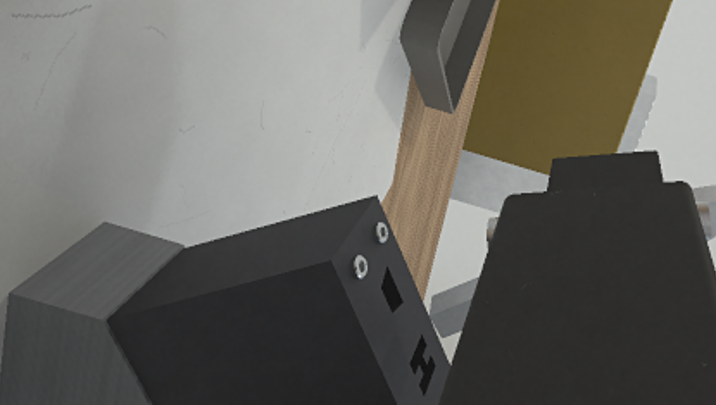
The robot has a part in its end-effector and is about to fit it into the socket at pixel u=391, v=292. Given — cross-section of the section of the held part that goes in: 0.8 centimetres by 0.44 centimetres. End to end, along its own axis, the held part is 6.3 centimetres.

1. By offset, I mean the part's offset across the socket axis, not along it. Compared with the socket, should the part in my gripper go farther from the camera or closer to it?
It should go closer to the camera.

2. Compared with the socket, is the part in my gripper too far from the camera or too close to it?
It's too far from the camera.

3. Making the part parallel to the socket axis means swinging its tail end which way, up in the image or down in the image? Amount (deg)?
down, 7°

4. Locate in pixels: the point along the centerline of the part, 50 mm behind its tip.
[674, 224]

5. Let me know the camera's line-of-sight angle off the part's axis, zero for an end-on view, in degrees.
63°

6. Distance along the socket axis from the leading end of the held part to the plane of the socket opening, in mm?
6.4 mm

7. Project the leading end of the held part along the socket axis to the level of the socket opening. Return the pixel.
[407, 327]
